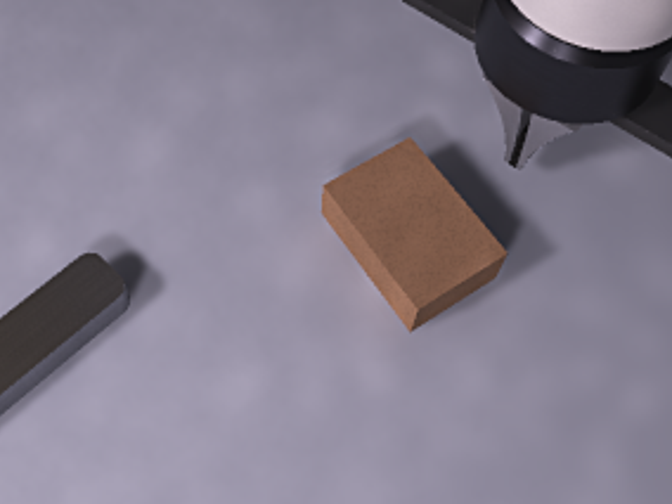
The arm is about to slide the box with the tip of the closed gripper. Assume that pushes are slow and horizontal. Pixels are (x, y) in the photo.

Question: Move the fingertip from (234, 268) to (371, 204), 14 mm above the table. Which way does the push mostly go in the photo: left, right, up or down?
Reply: right

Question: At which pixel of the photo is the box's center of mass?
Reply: (410, 232)

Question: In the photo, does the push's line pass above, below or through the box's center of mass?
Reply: Above it

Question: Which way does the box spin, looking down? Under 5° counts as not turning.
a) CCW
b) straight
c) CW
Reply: c
